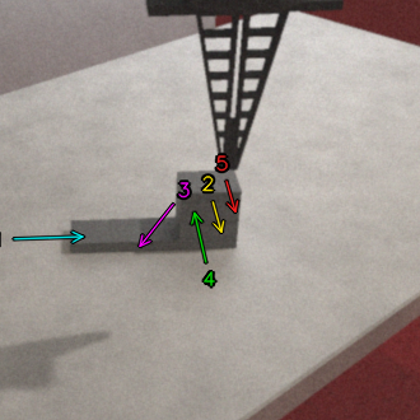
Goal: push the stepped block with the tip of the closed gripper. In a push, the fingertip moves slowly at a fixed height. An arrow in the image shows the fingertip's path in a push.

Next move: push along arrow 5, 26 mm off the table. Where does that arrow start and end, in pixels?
From [226, 180] to [235, 211]

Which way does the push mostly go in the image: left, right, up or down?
down

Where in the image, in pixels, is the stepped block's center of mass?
[184, 216]

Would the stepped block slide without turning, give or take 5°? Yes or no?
No
